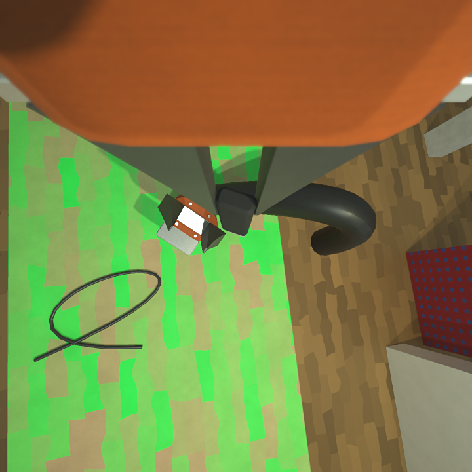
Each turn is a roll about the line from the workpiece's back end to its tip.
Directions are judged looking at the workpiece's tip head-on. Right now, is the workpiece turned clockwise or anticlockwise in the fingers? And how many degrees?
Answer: Anticlockwise, 19 deg
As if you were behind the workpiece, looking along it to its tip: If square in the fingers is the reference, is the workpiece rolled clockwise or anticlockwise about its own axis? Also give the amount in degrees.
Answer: Clockwise, 19 deg
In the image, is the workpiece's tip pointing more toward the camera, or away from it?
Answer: Away
